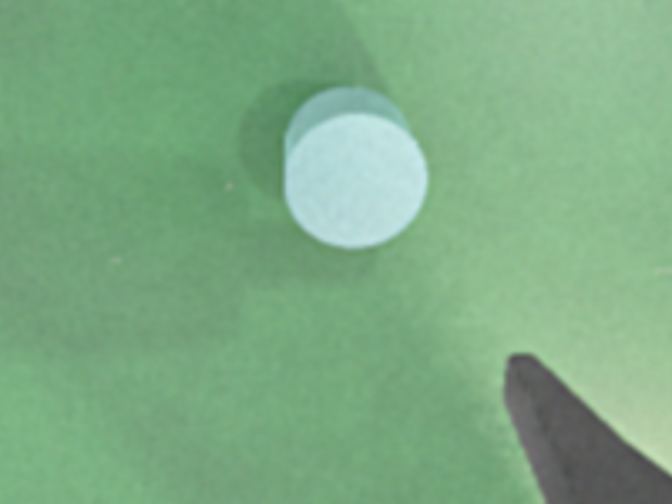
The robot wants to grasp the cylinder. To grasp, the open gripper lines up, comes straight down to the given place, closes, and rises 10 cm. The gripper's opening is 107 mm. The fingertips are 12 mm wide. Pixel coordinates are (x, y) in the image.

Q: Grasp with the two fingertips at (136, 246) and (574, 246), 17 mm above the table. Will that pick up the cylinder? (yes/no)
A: no
